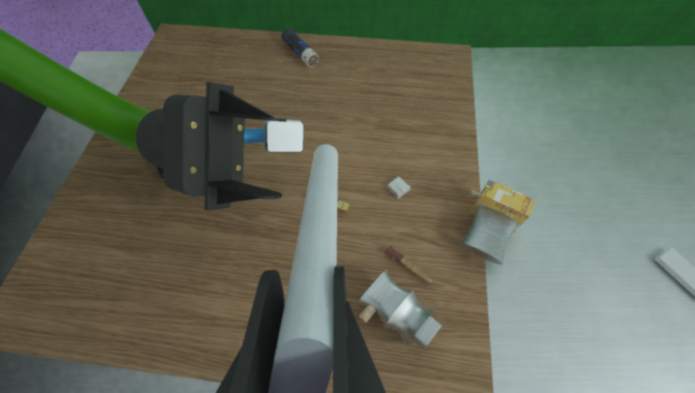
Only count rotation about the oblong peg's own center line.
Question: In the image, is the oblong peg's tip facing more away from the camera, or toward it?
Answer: away

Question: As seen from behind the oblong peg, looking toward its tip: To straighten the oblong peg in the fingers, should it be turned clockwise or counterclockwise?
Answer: counterclockwise

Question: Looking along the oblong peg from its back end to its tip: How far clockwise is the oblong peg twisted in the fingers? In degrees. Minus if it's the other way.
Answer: 16
